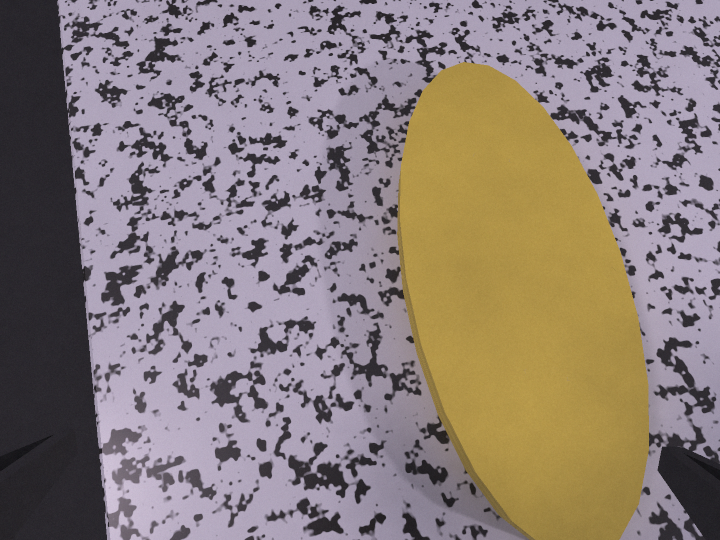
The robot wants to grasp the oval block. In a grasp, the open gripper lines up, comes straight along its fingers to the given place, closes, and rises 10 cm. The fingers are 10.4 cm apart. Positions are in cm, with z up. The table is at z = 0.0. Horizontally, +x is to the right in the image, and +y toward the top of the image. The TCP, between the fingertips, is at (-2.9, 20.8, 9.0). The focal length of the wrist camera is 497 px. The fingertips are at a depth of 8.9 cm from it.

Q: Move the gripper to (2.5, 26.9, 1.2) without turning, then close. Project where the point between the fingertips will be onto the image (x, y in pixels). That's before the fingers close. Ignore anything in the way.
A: (510, 277)

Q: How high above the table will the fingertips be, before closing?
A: 1.2 cm

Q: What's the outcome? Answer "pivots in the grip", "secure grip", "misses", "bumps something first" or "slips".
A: secure grip
